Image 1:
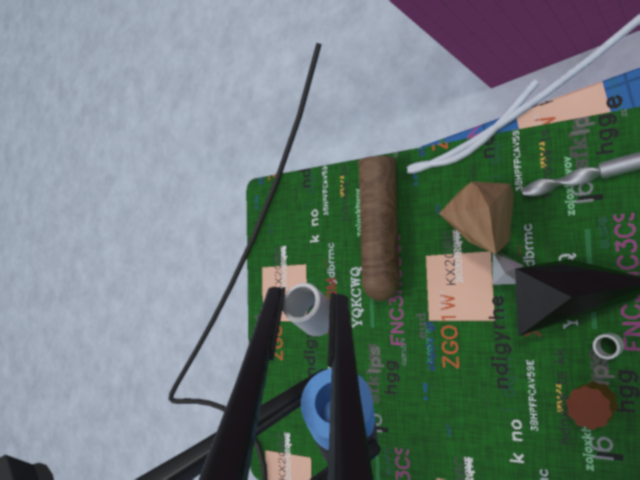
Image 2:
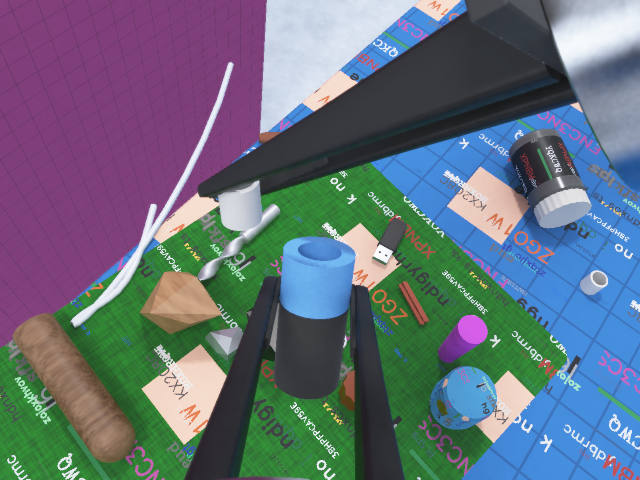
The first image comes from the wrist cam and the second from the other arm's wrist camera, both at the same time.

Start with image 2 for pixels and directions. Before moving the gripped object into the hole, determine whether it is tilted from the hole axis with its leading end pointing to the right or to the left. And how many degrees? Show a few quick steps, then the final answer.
Leading end at (241, 218)
10 mm back along its center line: (239, 194)
If it were straight, that would be at (243, 191)
The difference has a component of 3.2 px to the left
At about 2.93 px/mm, that's 3.2 / 2.93 = 1.1 mm
Its rear end leans asin(1.1 / 10) = 6° that way, so its leading end points to the right
So: 6° right
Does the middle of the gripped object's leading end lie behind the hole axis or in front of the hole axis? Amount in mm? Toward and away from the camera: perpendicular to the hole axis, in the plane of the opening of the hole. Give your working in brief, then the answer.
Image 2: leading end at (241, 218), hole at (319, 251)
Image 1: leading end at (318, 317), hole at (336, 402)
Let g be the gap along the axis, d the offset away from image 2's camera, and s the offset to the right in image 2
s ≈ -27.5 mm
In image 2 it looks 8.6 mm out along the axis: 0.91 g + 0.41 d + 0.03 s = 8.6
In image 1 it looks 3.2 mm across the axis (right is positive): 0.94 d + 0.35 s = 3.2
Solving: g = 4.2 mm, d = 13.6 mm
So: 13.6 mm behind
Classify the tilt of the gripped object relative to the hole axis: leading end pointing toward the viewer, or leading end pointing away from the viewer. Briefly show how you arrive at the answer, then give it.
Leading end at (241, 218)
10 mm back along its center line: (239, 194)
If it were straight, that would be at (243, 191)
The difference has a component of 2.7 px toward the viewer
At about 0.99 px/mm, that's 2.7 / 0.99 = 2.7 mm
Its rear end leans asin(2.7 / 10) = 16° that way, so its leading end points away from the viewer
So: away
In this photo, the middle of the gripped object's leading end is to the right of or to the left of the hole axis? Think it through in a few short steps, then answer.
Leading end at (241, 218), hole at (319, 251)
Gap along the axis ≈ 4.3 mm
Pushed straight in, it lands at (241, 229)
Its miss has a component of 79.7 px to the left
Scale that way ≈ 2.89 px/mm
Offset = 79.7 / 2.89 = 27.6 mm
So: left
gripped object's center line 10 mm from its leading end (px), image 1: (307, 307)
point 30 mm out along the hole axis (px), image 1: (326, 371)
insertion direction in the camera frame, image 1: [0.12, 0.54, 0.83]
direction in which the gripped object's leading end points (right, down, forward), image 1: [0.39, 0.44, 0.81]
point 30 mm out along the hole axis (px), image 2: (328, 165)
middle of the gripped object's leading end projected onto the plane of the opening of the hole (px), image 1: (320, 322)
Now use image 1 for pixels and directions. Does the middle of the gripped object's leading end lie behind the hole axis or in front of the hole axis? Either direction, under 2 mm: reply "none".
behind
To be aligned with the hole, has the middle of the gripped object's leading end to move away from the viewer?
no
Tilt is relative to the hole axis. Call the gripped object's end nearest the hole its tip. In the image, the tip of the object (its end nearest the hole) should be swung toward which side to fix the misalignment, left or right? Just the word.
left
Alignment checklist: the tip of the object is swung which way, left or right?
right
